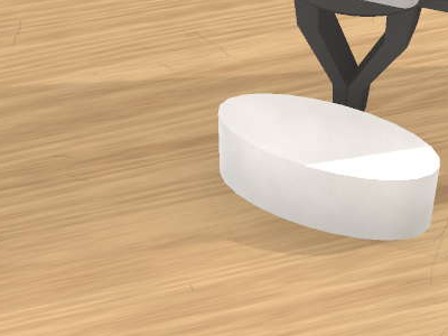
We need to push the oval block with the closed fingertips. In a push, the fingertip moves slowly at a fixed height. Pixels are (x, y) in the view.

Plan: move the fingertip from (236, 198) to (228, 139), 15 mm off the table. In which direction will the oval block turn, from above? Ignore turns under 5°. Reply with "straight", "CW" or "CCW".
CW
